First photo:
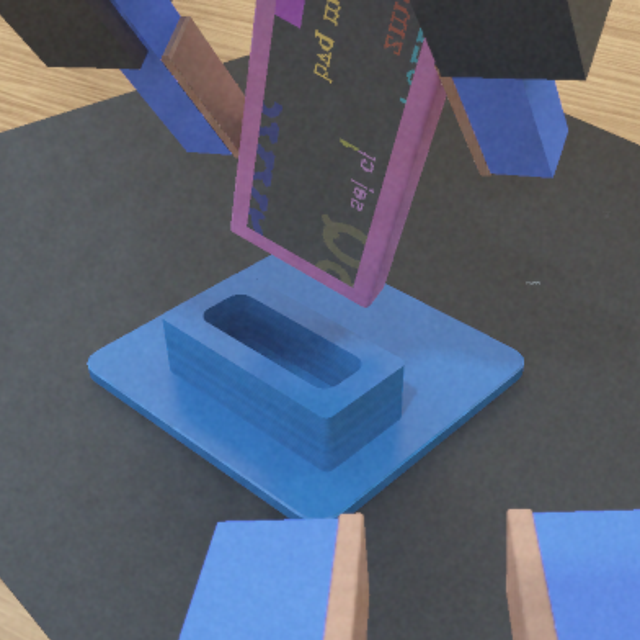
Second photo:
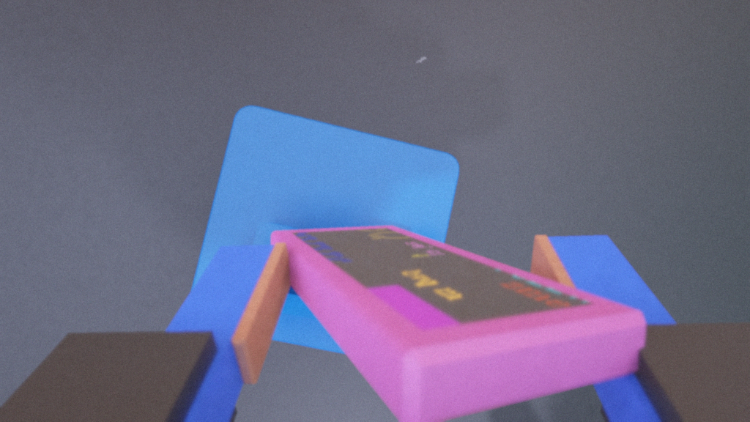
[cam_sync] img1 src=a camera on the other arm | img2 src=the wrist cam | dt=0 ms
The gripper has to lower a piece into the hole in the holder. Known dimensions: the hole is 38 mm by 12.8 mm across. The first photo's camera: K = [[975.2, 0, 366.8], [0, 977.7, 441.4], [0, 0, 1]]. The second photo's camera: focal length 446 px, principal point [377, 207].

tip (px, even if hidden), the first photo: [306, 261]
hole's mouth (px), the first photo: [280, 338]
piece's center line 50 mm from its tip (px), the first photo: [349, 59]
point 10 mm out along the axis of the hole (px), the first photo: [278, 298]
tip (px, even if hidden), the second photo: [334, 242]
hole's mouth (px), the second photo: [333, 280]
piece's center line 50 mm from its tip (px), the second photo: [430, 299]
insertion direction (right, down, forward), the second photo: [-0.11, 0.05, 0.99]
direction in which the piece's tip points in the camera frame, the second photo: [-0.39, -0.11, 0.91]
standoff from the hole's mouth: 12.7 mm
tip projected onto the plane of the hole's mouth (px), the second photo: [334, 241]
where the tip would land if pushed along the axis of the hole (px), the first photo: [307, 311]
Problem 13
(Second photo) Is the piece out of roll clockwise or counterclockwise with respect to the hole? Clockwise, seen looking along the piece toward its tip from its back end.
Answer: counterclockwise
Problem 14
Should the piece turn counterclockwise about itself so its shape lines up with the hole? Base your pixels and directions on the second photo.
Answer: no
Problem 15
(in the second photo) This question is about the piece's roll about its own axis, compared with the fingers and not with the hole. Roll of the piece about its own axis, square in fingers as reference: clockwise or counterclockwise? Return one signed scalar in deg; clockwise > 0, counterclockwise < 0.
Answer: 4
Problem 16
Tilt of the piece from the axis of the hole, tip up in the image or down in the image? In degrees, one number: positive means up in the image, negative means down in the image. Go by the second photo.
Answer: 9
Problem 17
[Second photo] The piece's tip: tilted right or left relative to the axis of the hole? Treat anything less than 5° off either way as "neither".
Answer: left
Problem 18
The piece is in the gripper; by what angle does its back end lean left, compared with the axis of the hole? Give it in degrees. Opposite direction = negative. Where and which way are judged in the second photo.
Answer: -17
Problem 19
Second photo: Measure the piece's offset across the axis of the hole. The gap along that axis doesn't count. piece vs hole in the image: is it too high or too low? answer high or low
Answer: high
